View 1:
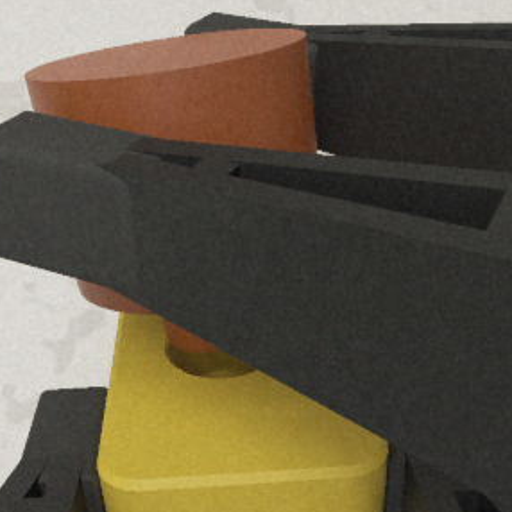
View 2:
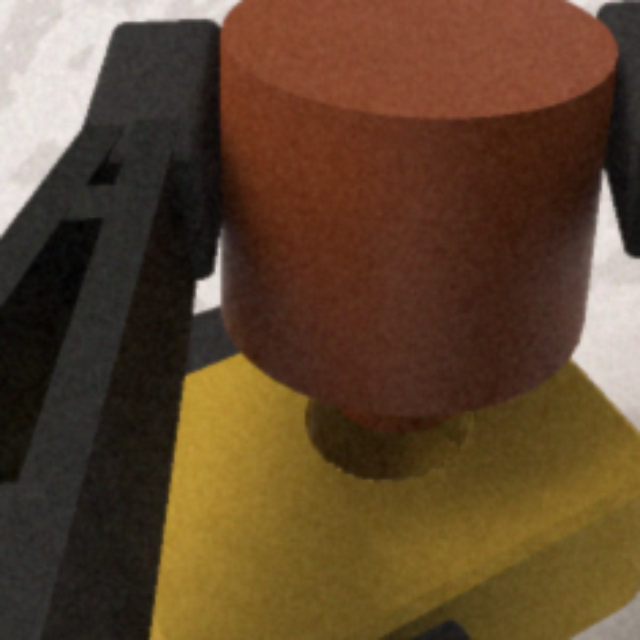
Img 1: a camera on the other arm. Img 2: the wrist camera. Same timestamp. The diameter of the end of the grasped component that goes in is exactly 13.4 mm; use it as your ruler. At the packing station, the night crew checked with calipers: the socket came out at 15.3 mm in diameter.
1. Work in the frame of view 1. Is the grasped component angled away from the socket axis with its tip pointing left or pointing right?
right
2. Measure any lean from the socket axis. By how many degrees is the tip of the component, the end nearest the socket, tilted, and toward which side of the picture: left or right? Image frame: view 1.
5° to the right
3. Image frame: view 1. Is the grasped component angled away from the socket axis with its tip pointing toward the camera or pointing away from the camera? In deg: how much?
toward, 9°
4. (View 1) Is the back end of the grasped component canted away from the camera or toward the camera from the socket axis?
away
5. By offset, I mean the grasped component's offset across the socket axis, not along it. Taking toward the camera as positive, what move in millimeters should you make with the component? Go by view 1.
1.4 mm
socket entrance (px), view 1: [222, 343]
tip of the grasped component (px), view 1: [214, 330]
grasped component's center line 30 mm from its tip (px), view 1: [176, 109]
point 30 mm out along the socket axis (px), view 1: [207, 132]
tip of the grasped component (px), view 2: [398, 387]
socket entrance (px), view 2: [391, 410]
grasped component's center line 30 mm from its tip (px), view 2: [416, 102]
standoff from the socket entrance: 1.3 mm
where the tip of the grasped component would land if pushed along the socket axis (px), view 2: [399, 397]
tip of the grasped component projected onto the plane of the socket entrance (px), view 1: [215, 338]
